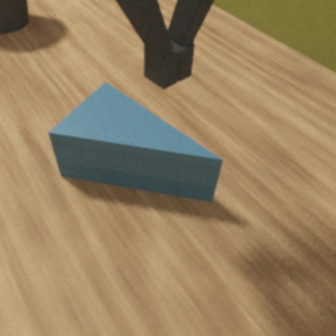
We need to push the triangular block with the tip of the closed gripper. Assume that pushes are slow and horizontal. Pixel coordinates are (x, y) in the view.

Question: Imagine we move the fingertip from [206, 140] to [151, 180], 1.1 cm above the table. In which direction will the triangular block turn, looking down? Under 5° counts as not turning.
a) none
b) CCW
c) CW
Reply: c
